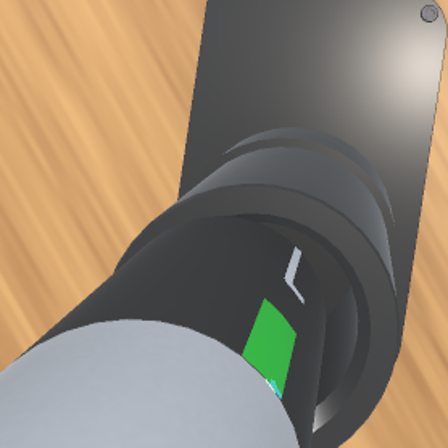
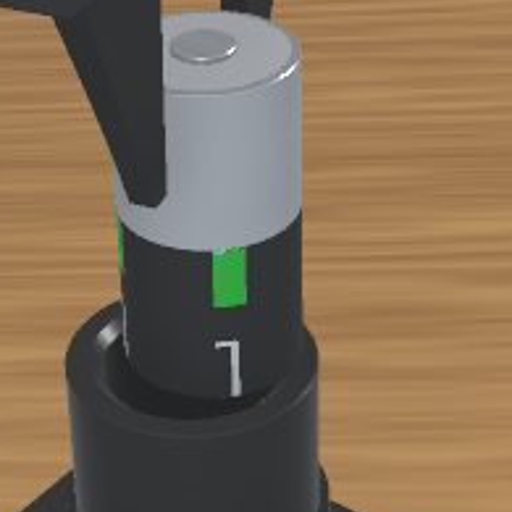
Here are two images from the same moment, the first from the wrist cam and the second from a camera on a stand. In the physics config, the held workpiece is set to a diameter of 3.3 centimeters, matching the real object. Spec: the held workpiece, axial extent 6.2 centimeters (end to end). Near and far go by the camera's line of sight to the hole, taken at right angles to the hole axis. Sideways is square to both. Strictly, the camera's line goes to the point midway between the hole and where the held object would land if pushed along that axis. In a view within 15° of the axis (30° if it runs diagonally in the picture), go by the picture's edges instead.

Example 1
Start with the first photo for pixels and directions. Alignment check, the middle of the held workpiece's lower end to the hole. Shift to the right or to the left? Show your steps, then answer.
Tip at (220, 320), hole at (251, 332)
Gap along the axis ≈ 0.2 mm
Pushed straight in, it lands at (220, 319)
Its miss has a component of 33.1 px to the left
Scale that way ≈ 6.39 px/mm
Offset = 33.1 / 6.39 = 5.2 mm
So: right
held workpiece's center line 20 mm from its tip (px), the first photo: (172, 409)
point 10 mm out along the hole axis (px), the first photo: (235, 372)
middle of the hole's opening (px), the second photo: (191, 355)
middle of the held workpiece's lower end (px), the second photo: (213, 343)
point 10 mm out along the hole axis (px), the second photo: (189, 310)
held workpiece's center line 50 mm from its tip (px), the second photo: (205, 106)
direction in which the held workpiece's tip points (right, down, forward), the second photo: [0.07, 0.89, 0.45]
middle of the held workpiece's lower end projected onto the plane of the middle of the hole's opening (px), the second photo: (213, 344)
